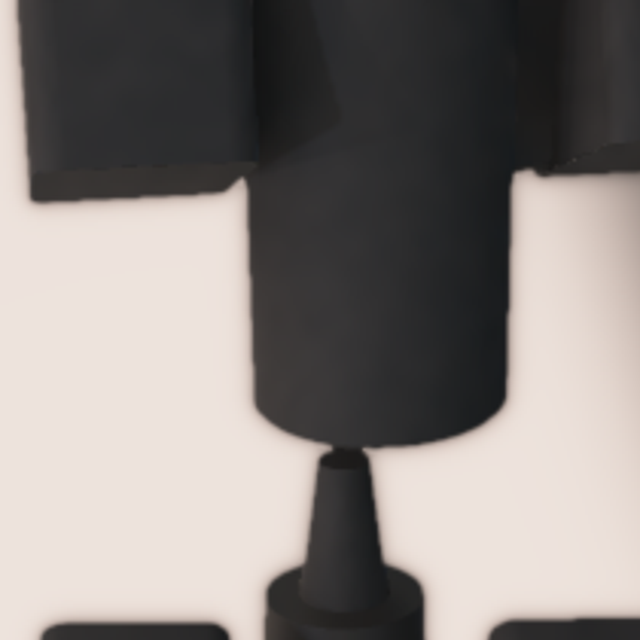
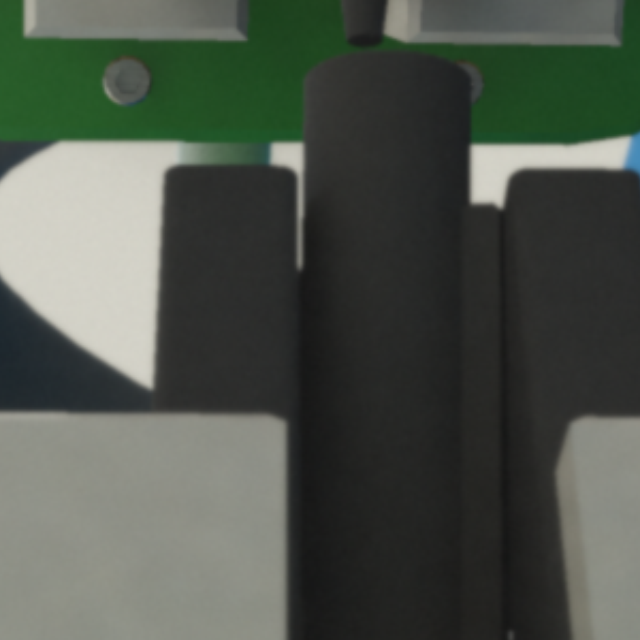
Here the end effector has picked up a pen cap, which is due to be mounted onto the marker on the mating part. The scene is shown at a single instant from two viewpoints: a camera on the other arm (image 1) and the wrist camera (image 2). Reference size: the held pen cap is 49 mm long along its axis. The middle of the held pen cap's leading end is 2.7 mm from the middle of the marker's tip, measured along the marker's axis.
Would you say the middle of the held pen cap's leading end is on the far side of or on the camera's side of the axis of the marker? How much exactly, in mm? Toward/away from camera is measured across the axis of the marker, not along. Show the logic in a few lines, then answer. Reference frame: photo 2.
Photo 2: leading end at (387, 77), marker at (364, 41)
Photo 1: leading end at (380, 402), marker at (344, 458)
Let g be the gap along the axis, d the offset away from photo 2's camera, and s the offset to the right in photo 2
s ≈ 1.6 mm
In photo 2 it looks 2.5 mm out along the axis: 0.93 g + 0.36 d = 2.5
In photo 1 it looks 2.5 mm out along the axis: 0.92 g - 0.38 d + 0.08 s = 2.5
Solving: g = 2.6 mm, d = 0.1 mm
So: far side, 0.1 mm
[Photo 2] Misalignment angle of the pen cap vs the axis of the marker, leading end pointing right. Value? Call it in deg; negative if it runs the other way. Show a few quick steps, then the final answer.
Leading end at (387, 77)
30 mm back along its center line: (383, 512)
If it were straight, that would be at (388, 512)
The difference has a component of 4.7 px left
At about 15.36 px/mm, that's 4.7 / 15.36 = 0.3 mm
Its rear end leans asin(0.3 / 30) = 1° that way, so its leading end points right
So: 1
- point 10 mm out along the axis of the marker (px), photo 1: (343, 244)
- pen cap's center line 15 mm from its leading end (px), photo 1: (378, 63)
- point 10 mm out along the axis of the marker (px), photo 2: (364, 178)
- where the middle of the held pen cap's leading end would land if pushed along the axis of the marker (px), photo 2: (387, 41)
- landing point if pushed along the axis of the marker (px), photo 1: (379, 456)
